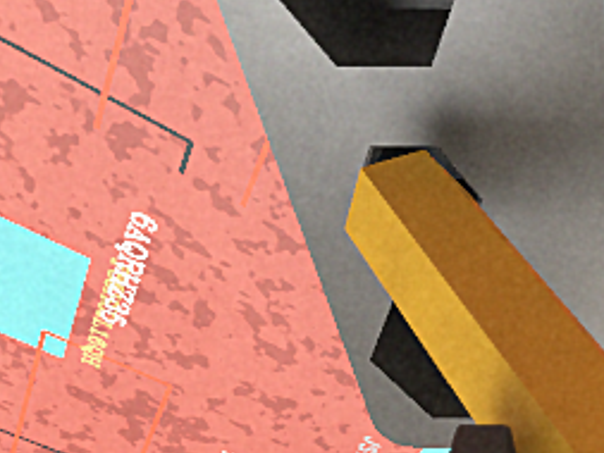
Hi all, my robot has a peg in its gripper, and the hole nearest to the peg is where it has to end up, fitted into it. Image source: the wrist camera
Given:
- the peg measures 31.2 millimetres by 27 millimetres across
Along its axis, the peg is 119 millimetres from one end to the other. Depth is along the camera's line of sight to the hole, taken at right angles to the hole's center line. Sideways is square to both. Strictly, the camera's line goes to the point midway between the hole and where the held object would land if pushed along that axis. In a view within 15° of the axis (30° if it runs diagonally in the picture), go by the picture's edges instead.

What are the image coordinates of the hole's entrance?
(417,199)

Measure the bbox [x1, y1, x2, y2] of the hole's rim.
[358, 148, 476, 246]

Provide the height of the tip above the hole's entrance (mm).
20

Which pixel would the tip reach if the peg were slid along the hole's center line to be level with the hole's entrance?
(423,168)

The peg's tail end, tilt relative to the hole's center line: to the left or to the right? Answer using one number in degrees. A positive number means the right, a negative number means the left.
+29

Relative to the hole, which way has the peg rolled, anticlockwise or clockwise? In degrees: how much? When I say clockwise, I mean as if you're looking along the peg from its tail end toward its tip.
0°

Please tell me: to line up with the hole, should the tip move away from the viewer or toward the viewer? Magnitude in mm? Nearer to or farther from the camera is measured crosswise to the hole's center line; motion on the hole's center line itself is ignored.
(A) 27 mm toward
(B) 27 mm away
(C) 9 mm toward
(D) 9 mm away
D

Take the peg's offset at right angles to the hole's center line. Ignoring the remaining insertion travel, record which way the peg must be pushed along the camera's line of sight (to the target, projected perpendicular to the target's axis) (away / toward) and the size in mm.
Away, 9 mm
